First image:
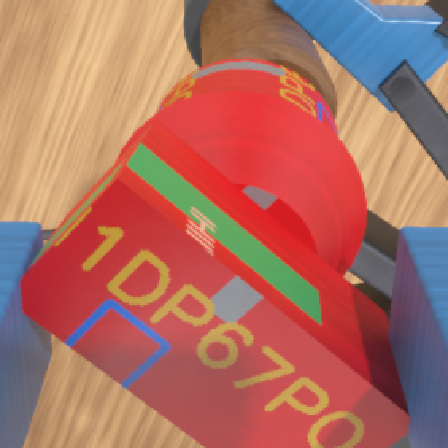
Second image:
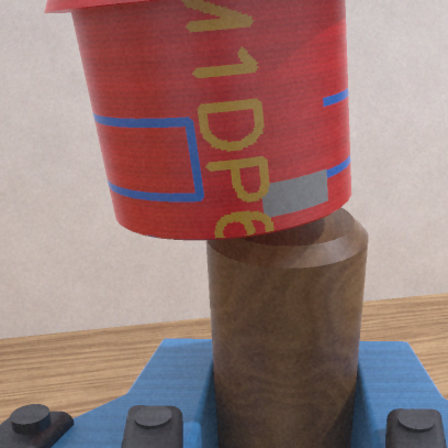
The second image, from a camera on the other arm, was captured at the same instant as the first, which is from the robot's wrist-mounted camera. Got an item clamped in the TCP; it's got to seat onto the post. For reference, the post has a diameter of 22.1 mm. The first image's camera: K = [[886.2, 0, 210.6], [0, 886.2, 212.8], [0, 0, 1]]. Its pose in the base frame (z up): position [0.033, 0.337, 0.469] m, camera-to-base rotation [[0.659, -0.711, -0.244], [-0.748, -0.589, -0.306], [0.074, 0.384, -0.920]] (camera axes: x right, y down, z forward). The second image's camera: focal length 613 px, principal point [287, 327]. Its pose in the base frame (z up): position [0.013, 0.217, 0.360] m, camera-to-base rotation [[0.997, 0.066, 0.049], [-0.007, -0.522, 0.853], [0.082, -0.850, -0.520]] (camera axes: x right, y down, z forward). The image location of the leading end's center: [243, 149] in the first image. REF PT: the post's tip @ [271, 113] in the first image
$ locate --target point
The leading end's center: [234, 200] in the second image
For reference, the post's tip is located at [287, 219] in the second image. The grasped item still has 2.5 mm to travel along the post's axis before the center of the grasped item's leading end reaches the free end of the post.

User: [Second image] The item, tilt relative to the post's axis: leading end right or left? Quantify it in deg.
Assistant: 5° right
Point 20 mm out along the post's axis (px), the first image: [283, 159]
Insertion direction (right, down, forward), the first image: [-0.02, -0.43, 0.90]
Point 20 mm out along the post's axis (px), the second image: [289, 58]
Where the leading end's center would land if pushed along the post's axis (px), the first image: [243, 144]

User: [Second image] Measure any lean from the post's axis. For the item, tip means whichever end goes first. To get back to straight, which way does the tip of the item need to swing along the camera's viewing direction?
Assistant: Away from the camera
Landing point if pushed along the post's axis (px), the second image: [235, 218]
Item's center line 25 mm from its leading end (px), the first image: [234, 219]
